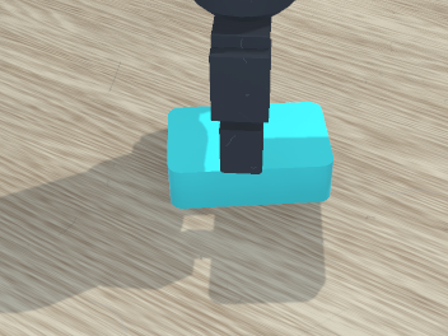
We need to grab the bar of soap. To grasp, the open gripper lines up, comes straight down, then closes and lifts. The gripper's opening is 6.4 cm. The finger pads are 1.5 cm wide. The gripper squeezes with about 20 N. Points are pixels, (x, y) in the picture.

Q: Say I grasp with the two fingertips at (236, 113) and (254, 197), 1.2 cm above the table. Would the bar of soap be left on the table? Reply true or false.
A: false
